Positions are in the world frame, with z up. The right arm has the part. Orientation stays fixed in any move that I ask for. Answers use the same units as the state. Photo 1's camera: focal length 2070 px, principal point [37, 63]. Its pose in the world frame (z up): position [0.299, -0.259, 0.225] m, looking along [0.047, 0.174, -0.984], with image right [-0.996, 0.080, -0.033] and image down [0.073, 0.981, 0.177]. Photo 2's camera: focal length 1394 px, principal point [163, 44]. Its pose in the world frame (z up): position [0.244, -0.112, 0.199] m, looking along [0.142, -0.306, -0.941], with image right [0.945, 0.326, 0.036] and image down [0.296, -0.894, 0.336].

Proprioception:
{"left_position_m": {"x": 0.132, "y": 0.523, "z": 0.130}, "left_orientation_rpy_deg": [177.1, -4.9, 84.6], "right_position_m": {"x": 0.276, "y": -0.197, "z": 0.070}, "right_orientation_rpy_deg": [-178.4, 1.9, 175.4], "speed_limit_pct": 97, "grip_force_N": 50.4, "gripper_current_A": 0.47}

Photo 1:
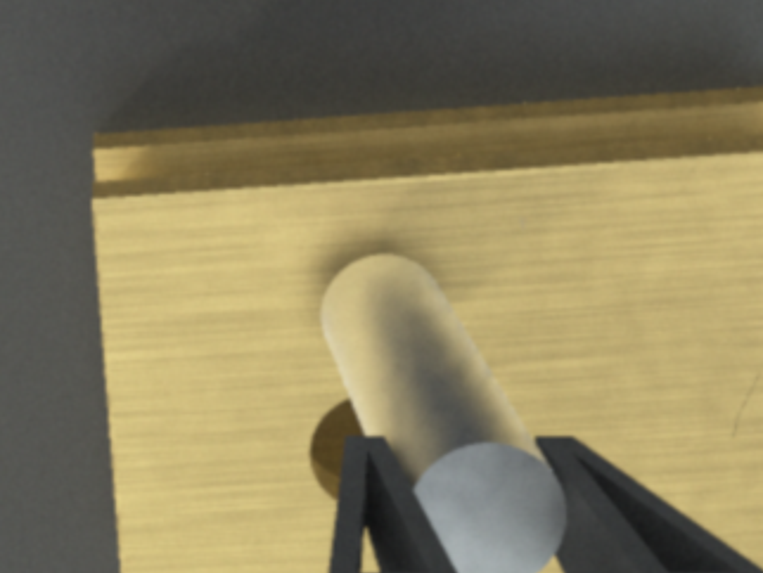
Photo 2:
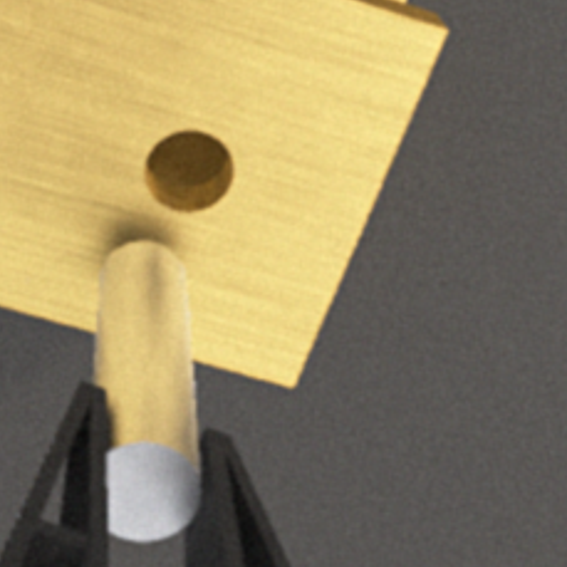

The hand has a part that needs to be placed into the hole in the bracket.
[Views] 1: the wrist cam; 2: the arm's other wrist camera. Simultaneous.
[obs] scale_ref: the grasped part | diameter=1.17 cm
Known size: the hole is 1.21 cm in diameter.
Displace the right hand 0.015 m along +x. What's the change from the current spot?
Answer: {"x": 0.015, "y": 0.000, "z": 0.000}
